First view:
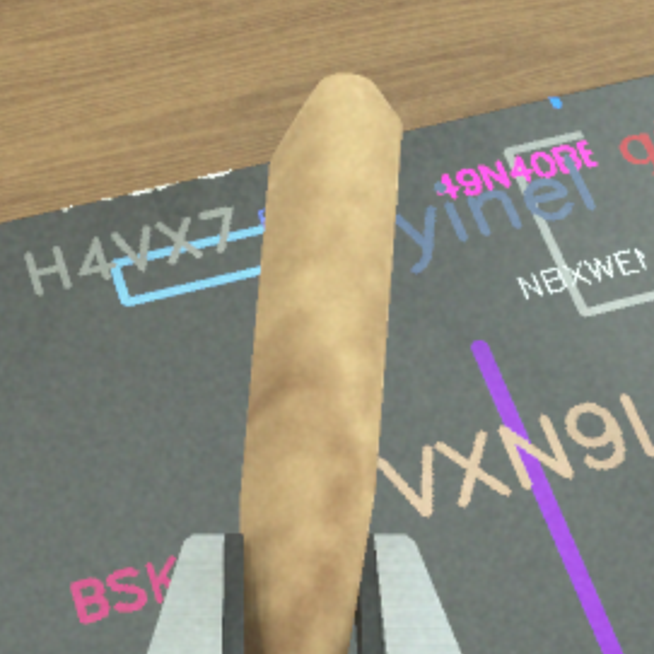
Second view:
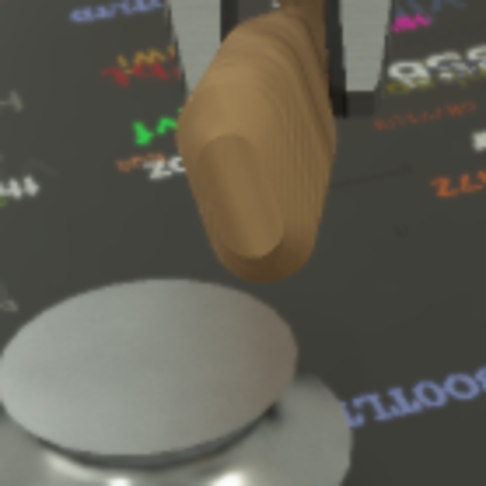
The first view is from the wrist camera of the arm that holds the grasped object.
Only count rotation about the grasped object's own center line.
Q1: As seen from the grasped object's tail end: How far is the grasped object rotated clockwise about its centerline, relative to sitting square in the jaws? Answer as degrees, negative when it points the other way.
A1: 17.1

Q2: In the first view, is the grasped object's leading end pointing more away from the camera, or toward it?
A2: Away

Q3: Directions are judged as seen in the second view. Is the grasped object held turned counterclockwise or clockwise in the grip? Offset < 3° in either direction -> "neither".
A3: Counterclockwise
